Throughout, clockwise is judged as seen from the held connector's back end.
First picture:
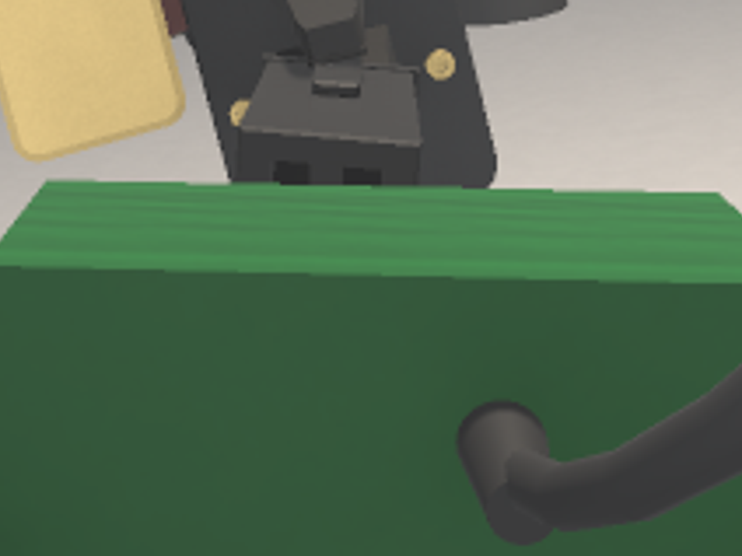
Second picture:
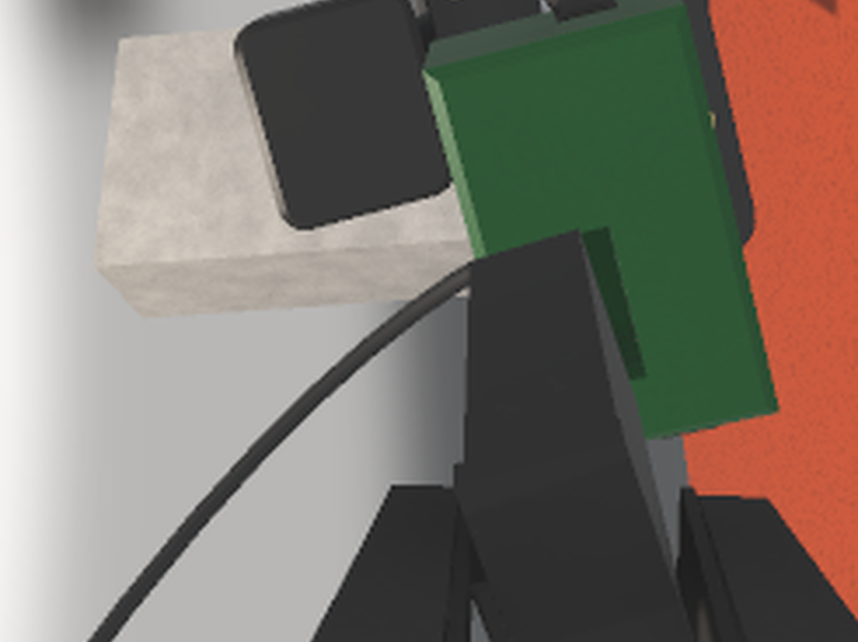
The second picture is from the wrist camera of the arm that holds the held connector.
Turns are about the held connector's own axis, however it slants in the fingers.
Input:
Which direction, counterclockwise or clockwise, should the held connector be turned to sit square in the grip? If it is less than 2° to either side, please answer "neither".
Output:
clockwise

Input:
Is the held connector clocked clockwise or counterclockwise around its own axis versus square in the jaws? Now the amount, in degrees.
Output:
counterclockwise, 18.3°
